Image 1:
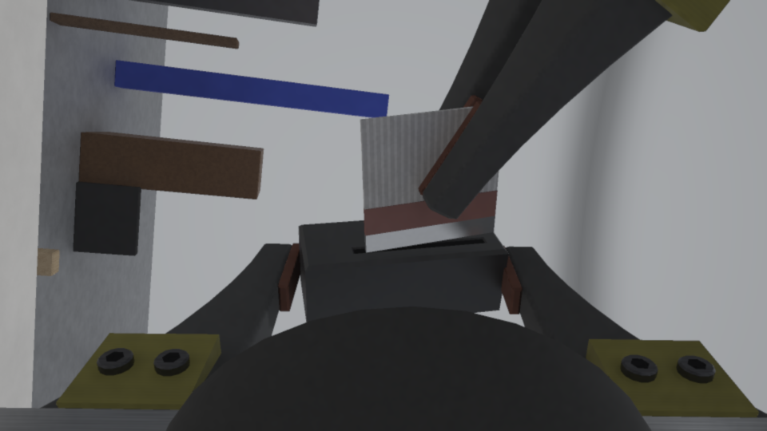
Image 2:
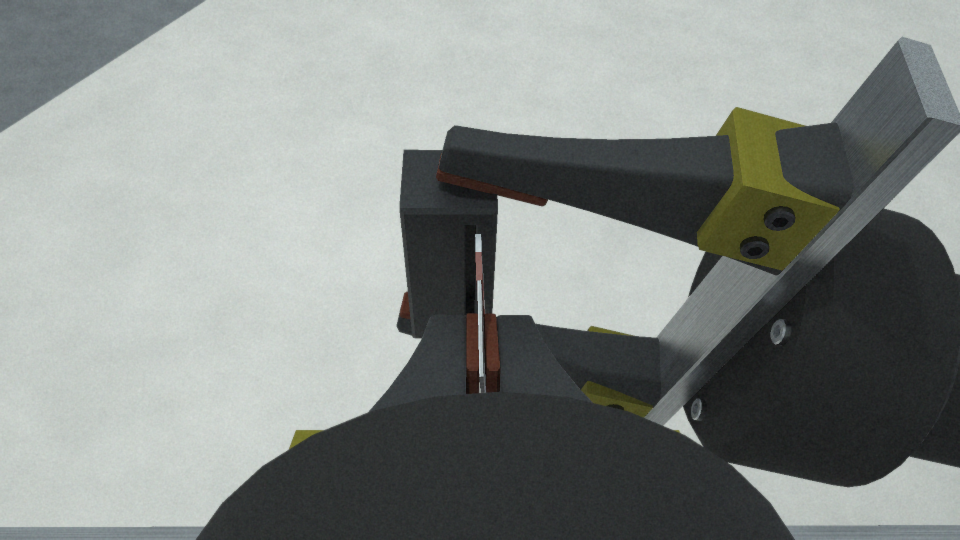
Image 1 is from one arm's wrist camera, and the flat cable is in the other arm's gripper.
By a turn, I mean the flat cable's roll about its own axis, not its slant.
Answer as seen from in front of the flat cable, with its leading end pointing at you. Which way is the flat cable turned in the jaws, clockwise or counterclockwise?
clockwise
